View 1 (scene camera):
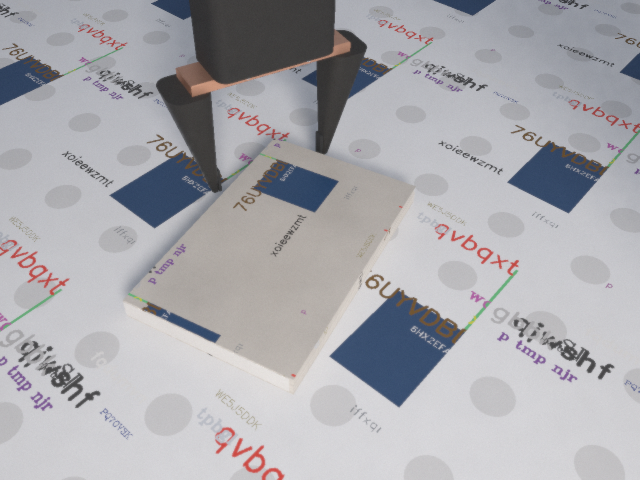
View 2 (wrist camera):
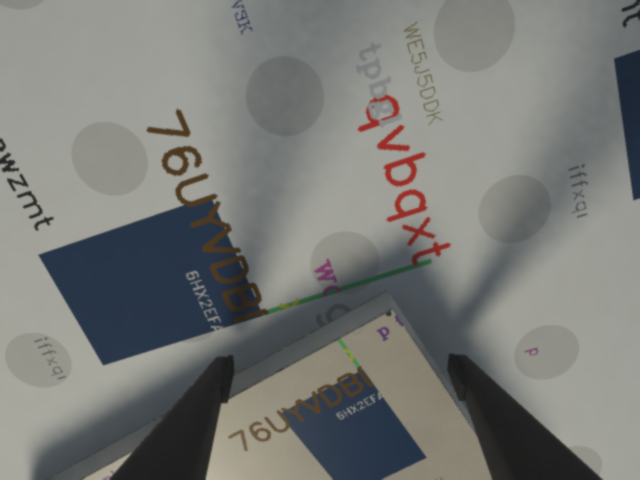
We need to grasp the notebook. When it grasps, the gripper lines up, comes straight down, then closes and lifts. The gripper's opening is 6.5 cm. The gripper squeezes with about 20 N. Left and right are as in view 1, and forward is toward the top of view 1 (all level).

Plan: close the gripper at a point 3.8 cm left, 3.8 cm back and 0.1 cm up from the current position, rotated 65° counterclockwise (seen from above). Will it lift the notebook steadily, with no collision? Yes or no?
No
